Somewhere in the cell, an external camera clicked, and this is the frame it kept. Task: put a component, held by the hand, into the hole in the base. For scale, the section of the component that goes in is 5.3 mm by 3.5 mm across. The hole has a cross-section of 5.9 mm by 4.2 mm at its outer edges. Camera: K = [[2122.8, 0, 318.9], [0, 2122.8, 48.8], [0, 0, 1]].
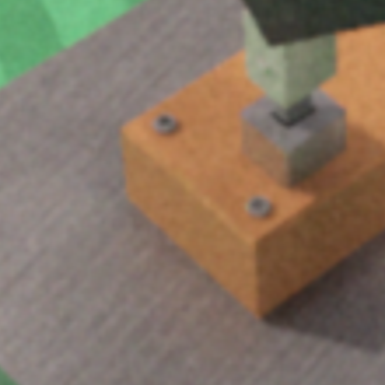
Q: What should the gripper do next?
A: It's lined up and straight, so push it straight in.
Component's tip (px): [293, 111]
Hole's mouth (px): [293, 111]
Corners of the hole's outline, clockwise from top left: [271, 113], [298, 95], [315, 109], [287, 128]
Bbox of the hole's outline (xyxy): [271, 95, 315, 128]
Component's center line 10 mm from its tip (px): [292, 69]
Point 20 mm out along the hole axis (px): [291, 26]
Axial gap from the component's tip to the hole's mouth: 0.2 mm
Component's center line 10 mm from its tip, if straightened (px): [292, 69]
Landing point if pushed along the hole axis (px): [293, 111]
